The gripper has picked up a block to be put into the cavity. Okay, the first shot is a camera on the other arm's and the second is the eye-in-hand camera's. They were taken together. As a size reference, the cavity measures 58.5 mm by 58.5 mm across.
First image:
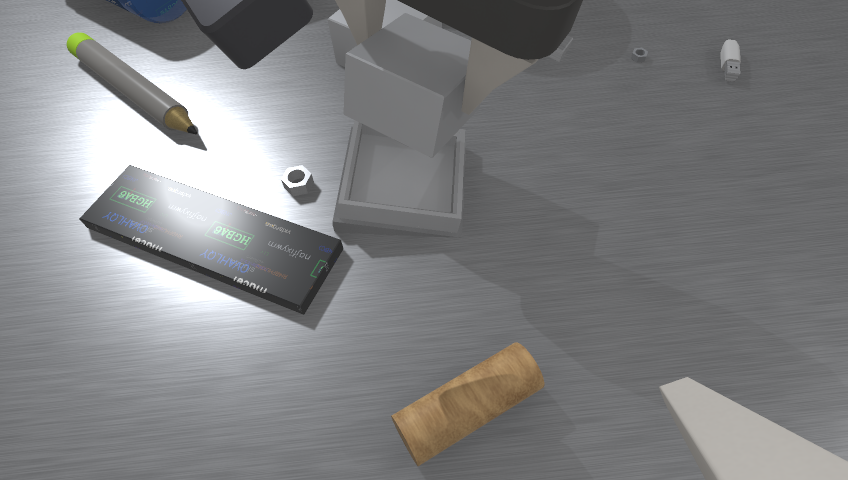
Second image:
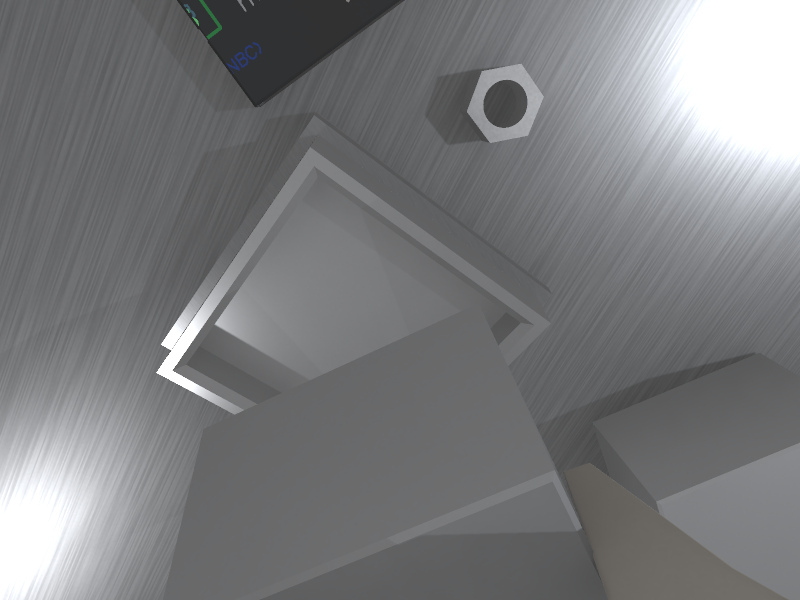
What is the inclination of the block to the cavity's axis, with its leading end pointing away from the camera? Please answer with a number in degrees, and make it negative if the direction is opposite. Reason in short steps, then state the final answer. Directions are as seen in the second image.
Leading end at [400, 456]
20 mm back along its center line: [415, 543]
If it were straight, that would be at [403, 537]
The difference has a component of 7.2 px farther from the camera
At about 4.01 px/mm, that's 7.2 / 4.01 = 1.8 mm
Its tail end leans asin(1.8 / 20) = 5° that way, so its leading end points closer to the camera
=> -5
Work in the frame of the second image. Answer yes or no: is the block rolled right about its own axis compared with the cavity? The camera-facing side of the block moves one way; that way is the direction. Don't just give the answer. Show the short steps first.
Across its leading end, its midline runs from [286, 504] to [521, 404]
Matched to the cavity, that would run from [327, 529] to [487, 369]
So it's rolled about 27° right
=> yes
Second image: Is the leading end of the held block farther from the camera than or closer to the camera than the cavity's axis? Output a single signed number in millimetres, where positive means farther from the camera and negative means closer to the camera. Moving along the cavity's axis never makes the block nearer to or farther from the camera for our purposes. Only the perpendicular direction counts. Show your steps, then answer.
The second image: leading end at [400, 456], cavity at [350, 348]
The first image: leading end at [413, 112], cavity at [405, 163]
Let g be the gap along the axis, d the offset away from the second image's camera, and s the offset to the right in the second image
s ≈ 11.8 mm
In the second image it looks 21.0 mm out along the axis: 0.53 g + 0.84 d - 0.07 s = 21.0
In the first image it looks 0.4 mm across the axis (right is positive): 0.81 d - 0.58 s = 0.4
Solving: g = 27.0 mm, d = 8.9 mm
=> 8.9
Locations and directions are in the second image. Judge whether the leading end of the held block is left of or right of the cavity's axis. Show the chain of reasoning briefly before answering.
Leading end at [400, 456], cavity at [350, 348]
Gap along the axis ≈ 26.9 mm
Pushed straight in, it lands at [398, 380]
Its miss has a component of 48.1 px right
Scale that way ≈ 4.09 px/mm
Offset = 48.1 / 4.09 = 11.8 mm
=> right
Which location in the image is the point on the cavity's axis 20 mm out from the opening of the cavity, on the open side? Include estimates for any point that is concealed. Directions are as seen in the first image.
[409, 140]
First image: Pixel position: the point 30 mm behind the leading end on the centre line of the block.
[420, 64]
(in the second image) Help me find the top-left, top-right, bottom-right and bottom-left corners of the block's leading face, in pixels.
[210, 426], [474, 306], [558, 480], [346, 565]
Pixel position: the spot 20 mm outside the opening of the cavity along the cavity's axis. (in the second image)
[345, 399]
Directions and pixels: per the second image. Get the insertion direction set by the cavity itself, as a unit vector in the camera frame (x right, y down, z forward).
[-0.02, -0.45, 0.89]
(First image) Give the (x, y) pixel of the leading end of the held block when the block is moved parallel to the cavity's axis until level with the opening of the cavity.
[409, 145]
